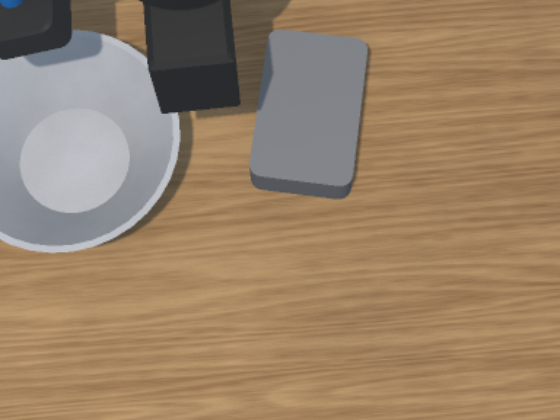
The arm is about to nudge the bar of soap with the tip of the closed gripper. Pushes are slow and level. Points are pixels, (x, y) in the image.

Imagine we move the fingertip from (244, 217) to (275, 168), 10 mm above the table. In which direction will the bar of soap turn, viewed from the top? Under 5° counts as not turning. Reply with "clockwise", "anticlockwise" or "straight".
straight
